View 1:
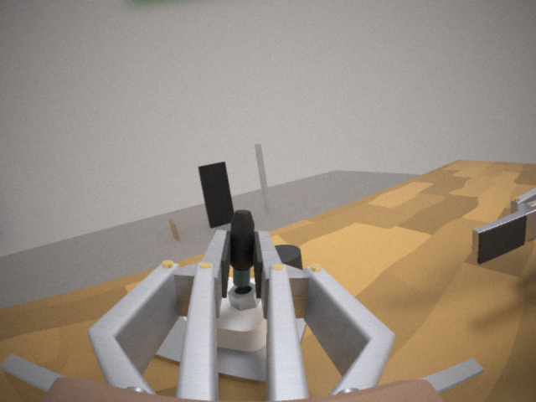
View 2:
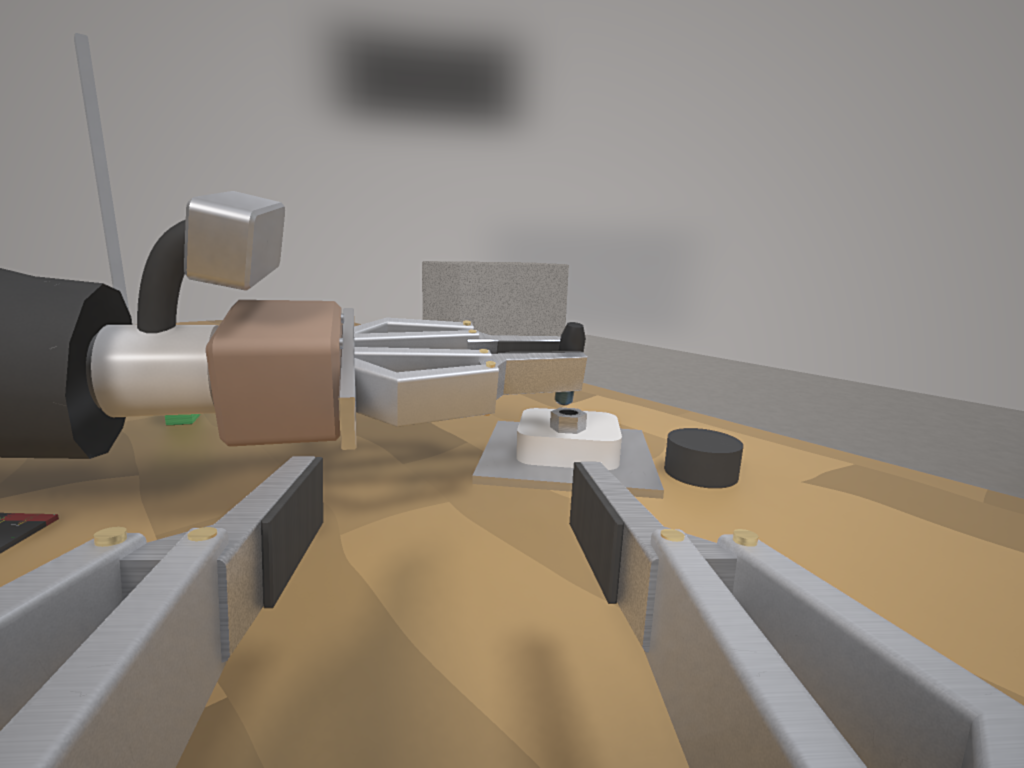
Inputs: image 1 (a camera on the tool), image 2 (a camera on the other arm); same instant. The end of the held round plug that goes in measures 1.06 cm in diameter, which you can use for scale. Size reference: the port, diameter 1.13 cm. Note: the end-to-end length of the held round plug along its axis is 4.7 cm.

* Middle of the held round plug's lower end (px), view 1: (241, 284)
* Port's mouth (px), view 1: (243, 289)
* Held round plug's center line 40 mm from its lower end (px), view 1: (242, 222)
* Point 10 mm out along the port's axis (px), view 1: (240, 276)
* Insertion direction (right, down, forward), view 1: [0.14, 0.97, 0.20]
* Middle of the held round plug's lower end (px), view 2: (563, 402)
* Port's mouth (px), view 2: (568, 412)
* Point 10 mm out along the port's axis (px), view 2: (569, 395)
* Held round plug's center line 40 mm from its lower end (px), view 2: (573, 336)
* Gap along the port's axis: 6.2 mm
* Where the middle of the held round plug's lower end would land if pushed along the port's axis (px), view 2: (562, 412)
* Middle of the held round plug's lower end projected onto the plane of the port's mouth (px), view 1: (243, 292)
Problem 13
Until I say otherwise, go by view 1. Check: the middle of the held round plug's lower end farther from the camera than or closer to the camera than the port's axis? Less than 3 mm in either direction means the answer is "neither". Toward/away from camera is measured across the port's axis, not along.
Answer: Closer
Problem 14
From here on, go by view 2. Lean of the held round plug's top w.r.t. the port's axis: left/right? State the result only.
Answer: Right
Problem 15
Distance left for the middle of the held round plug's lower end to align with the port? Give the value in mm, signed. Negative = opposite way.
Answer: -3.5
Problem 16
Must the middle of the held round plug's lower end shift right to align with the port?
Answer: Yes
